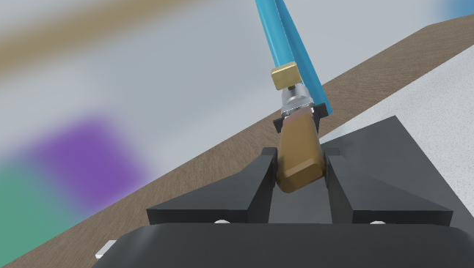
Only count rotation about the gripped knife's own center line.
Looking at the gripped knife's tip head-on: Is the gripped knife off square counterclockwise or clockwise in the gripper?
Clockwise
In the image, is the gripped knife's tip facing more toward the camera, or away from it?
Away
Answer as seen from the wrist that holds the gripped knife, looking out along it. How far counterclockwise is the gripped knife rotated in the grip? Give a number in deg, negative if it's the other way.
30
